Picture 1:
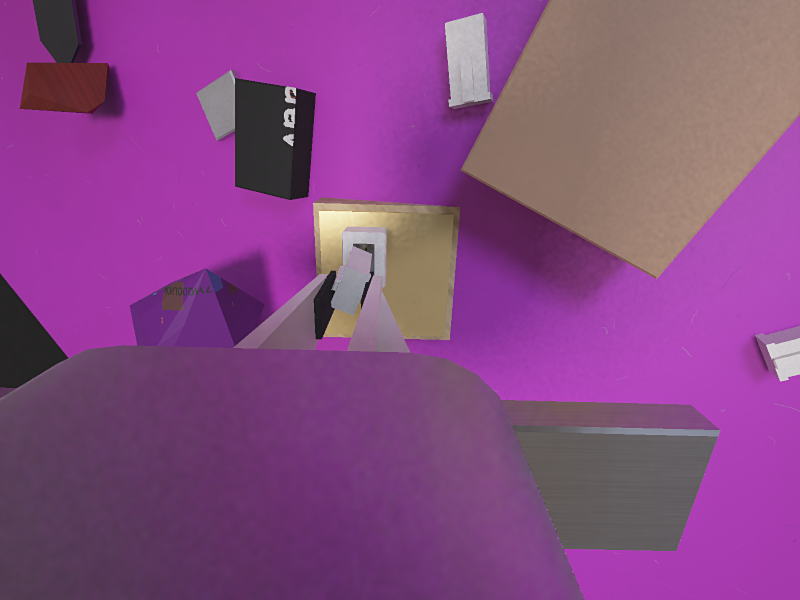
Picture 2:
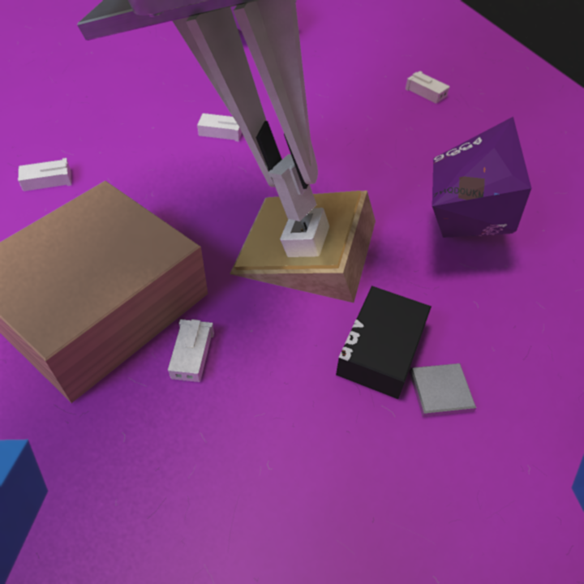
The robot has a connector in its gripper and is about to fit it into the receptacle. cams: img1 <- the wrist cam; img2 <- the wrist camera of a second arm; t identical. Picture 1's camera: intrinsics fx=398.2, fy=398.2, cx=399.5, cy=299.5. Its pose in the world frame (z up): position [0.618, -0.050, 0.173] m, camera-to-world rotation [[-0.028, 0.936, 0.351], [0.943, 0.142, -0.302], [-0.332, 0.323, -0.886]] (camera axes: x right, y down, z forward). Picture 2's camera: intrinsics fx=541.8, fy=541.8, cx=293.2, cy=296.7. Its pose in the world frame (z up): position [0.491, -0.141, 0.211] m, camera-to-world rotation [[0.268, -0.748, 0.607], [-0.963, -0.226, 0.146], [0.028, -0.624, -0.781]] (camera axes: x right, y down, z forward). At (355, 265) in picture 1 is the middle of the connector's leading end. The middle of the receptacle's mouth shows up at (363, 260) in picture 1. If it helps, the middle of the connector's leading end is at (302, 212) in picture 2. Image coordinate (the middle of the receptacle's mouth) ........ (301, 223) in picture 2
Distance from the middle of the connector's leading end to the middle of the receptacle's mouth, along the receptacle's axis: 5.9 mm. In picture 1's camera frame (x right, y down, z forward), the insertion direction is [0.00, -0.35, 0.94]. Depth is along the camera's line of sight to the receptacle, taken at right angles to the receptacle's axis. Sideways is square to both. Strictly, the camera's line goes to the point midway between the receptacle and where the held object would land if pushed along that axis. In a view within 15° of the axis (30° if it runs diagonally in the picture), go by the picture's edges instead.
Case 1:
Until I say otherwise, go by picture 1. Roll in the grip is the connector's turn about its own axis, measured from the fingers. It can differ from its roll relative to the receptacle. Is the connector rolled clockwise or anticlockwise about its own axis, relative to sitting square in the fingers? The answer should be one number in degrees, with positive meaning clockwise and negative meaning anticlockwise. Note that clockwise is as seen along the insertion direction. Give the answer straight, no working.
23

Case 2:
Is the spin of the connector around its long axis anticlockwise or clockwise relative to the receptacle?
Clockwise

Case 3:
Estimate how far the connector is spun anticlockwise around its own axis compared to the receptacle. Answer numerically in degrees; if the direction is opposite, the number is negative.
-23

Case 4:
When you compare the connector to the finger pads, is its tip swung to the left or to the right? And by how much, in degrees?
Left, 2°
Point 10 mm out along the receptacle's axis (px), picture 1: (361, 268)
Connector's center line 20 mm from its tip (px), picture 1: (350, 287)
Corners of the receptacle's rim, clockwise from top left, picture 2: (297, 214), (313, 213), (306, 232), (290, 233)
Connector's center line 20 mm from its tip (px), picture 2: (287, 171)
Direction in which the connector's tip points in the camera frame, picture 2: [0.31, 0.70, 0.64]
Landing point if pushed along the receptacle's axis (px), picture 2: (306, 223)
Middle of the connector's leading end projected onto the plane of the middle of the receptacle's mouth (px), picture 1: (357, 260)
